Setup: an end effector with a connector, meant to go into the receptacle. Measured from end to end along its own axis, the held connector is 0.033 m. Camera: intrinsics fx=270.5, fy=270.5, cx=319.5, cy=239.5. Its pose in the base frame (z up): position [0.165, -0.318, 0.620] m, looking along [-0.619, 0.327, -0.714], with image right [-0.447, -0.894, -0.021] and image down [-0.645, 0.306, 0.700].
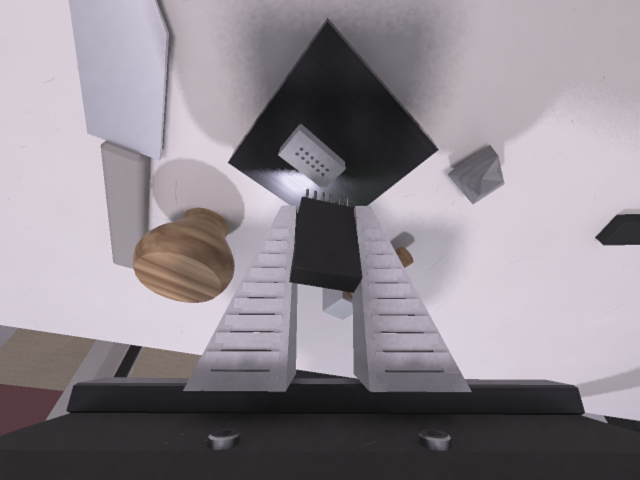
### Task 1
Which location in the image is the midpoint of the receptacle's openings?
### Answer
(312, 162)
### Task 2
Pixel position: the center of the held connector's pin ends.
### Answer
(326, 197)
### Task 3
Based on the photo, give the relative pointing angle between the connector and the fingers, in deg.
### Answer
26
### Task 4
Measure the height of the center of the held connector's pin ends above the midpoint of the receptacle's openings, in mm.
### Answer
22.3
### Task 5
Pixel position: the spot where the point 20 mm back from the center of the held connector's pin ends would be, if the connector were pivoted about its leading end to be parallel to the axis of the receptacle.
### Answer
(325, 241)
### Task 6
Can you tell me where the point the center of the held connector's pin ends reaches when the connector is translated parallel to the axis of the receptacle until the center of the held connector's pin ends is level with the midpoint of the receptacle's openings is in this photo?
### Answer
(326, 163)
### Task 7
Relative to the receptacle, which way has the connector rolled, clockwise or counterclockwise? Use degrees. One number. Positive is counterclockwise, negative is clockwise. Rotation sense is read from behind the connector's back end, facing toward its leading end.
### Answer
28
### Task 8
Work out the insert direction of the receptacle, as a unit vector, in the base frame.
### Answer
[0.00, 0.00, -1.00]
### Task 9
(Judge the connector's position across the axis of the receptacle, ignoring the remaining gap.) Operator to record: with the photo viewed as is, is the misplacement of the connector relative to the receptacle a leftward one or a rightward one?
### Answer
Rightward
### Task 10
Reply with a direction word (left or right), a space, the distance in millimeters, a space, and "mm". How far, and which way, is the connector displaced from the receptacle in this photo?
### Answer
right 5.3 mm
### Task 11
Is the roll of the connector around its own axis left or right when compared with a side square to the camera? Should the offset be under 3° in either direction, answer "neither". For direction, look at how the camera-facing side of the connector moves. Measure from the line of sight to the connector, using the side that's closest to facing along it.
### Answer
Right
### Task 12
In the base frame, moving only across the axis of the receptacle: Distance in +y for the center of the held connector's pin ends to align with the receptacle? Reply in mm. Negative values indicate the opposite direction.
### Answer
4.6
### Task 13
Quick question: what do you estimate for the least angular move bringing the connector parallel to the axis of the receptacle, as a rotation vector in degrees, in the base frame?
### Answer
[0, 0, 0]
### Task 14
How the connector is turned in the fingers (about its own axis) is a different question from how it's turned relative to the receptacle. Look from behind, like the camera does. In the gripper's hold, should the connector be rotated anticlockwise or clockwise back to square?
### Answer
It should be rotated anticlockwise by 13 degrees.
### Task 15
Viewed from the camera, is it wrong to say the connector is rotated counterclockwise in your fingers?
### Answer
Yes
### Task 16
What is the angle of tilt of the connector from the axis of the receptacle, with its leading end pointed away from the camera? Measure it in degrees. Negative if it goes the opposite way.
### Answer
0
